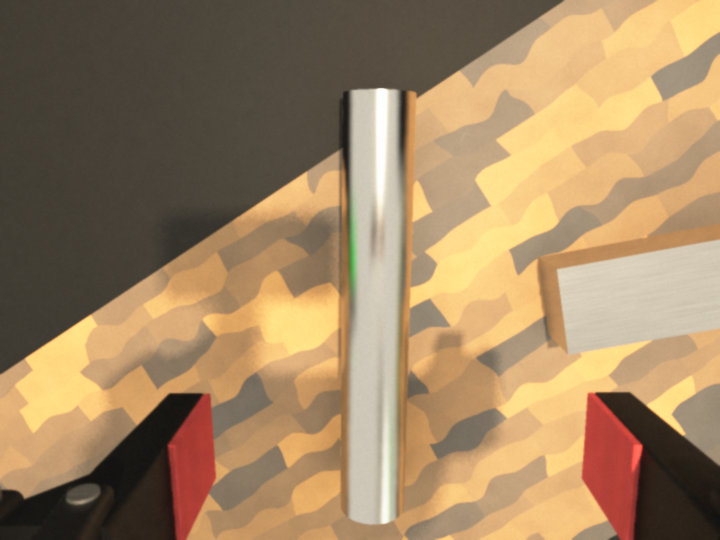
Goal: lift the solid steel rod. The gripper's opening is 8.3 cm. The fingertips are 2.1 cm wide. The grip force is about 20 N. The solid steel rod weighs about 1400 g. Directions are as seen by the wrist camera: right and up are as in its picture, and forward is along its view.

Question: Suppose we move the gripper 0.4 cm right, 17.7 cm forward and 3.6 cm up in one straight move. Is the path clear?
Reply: No.
